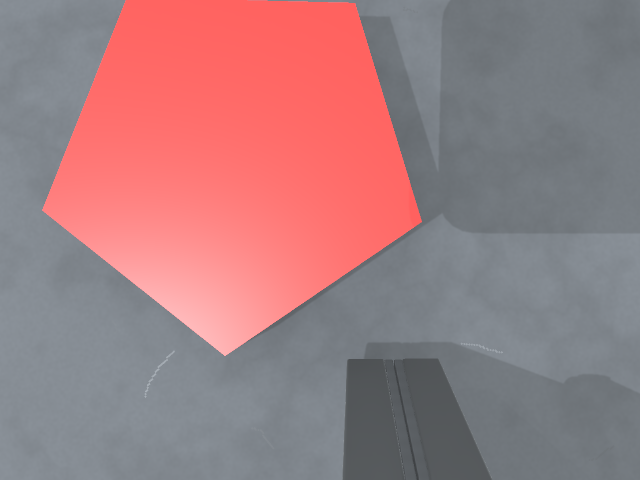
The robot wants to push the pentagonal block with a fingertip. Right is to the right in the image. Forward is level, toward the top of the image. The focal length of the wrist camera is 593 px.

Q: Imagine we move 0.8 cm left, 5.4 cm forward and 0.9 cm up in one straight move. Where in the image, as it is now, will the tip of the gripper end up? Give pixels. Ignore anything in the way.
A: (341, 28)

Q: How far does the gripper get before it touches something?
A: About 1.3 cm

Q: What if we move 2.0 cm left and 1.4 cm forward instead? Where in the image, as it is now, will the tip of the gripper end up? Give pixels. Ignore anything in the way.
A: (263, 294)
